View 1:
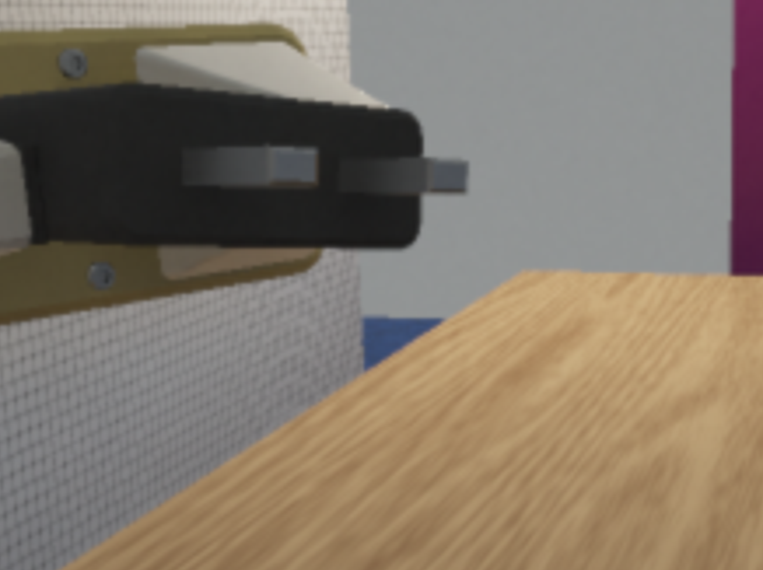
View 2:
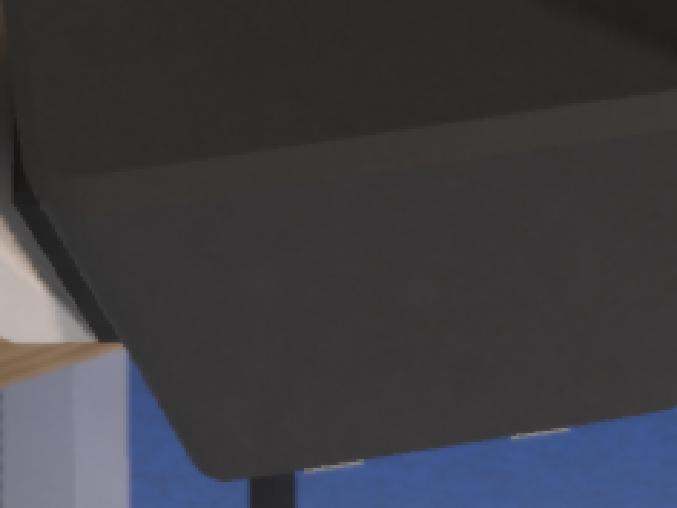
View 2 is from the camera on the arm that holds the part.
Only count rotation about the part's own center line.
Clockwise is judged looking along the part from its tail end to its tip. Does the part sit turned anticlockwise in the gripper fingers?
Yes
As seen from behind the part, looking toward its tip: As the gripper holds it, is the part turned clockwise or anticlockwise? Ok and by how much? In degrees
Anticlockwise, 8.1°
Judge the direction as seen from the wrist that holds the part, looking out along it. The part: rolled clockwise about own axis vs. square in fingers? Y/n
No
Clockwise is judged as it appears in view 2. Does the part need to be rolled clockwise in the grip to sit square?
Yes
